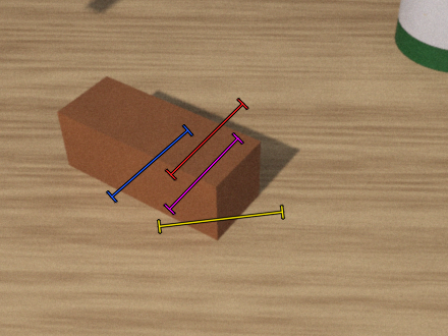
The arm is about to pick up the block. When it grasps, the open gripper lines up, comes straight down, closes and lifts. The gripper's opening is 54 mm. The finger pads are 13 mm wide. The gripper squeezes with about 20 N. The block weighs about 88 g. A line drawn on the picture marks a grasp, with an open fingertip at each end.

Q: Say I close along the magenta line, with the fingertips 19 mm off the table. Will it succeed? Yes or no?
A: Yes
